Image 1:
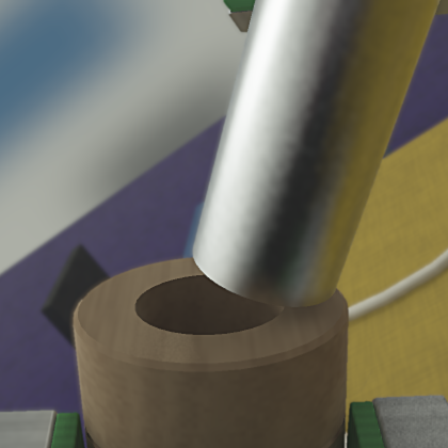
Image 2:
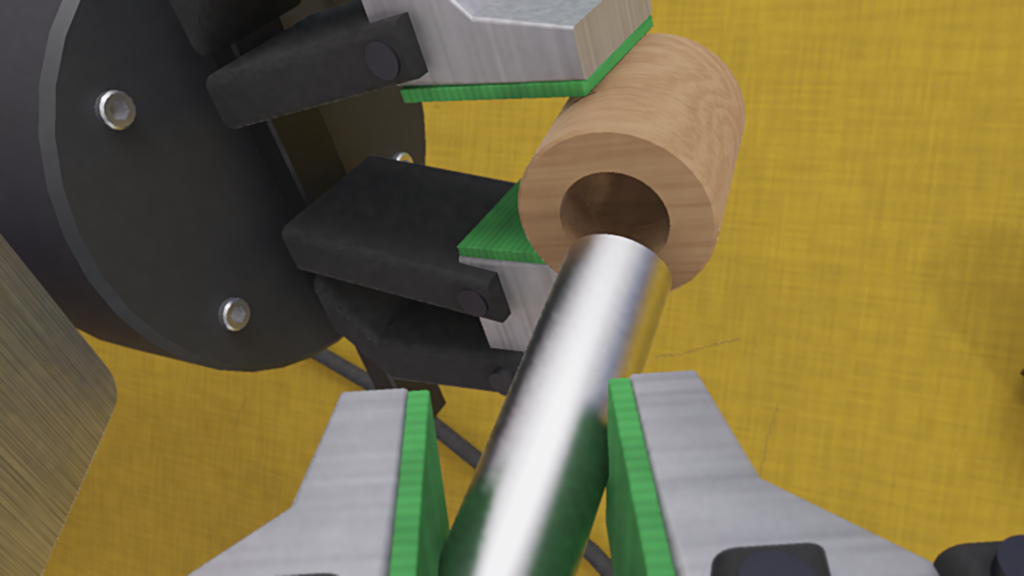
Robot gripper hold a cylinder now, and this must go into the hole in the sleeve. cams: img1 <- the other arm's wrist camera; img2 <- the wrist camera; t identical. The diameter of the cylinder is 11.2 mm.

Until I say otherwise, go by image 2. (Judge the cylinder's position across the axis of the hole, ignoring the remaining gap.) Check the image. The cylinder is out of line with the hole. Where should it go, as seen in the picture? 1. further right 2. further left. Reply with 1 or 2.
2
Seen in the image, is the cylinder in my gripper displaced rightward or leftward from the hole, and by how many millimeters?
Rightward, 2.3 mm
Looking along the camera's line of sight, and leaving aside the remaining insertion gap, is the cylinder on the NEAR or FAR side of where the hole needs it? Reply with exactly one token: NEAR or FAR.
FAR
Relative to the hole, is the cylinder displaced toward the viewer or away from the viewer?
Away from the viewer
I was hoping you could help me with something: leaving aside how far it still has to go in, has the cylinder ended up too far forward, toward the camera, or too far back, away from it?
back
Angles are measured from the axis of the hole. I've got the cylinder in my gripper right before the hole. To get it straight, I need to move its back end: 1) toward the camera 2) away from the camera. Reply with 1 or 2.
1
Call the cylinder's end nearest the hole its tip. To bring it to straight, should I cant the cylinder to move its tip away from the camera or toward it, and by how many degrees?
Tip away from the camera, 17.1°
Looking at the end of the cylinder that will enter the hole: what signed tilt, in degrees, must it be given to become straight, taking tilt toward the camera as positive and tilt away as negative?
-17.1°
